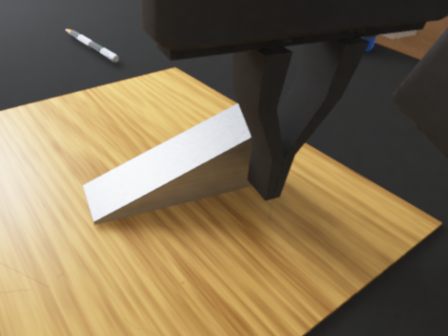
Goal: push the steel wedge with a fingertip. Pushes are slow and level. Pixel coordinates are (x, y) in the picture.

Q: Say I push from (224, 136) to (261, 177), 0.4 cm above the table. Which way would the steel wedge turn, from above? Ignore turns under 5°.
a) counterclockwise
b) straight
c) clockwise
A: c
